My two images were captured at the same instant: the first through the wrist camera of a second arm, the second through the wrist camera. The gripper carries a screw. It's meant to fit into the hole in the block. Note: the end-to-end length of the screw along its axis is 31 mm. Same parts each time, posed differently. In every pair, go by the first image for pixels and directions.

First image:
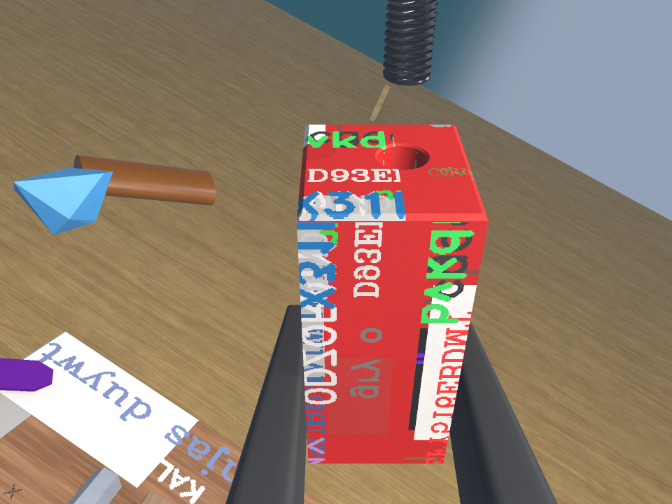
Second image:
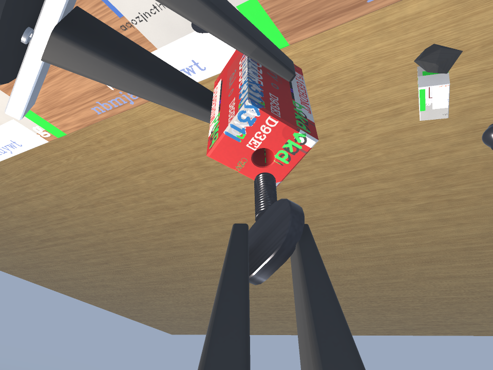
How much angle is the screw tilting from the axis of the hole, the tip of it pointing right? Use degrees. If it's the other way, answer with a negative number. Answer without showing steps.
0
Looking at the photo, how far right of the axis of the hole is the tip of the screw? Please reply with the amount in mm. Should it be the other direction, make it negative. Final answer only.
-0.2
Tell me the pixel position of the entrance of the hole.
(402, 156)
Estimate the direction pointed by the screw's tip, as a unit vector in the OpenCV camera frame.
[0.00, 0.79, 0.62]

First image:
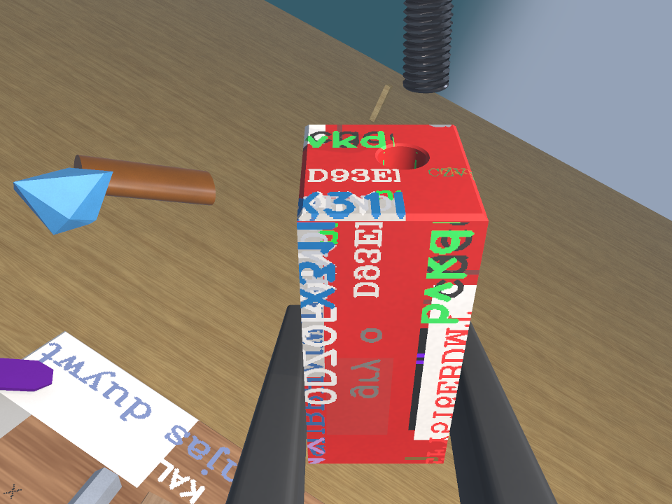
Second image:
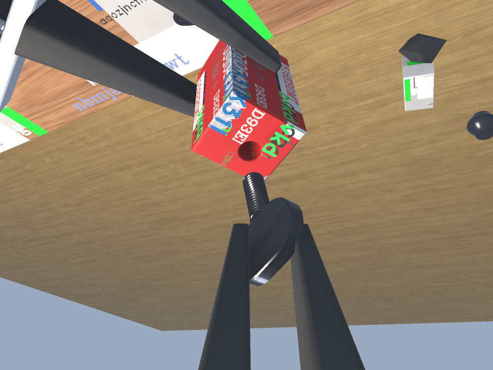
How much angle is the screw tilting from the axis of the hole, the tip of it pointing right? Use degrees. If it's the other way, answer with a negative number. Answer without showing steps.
3
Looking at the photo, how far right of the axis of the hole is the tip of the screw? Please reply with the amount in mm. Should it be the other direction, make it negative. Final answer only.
2.3
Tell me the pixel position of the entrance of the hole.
(402, 156)
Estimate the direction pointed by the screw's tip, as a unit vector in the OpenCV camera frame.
[0.05, 0.83, 0.56]
